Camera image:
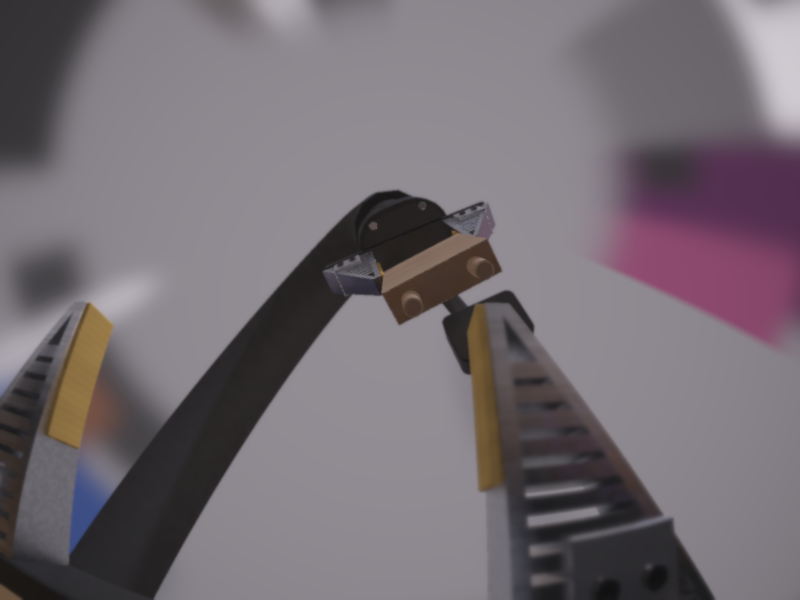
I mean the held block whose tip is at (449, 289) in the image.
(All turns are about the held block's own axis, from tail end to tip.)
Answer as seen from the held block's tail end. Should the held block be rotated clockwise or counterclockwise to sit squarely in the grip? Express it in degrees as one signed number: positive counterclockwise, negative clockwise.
5.1

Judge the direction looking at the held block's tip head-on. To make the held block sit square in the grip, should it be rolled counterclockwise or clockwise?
Clockwise
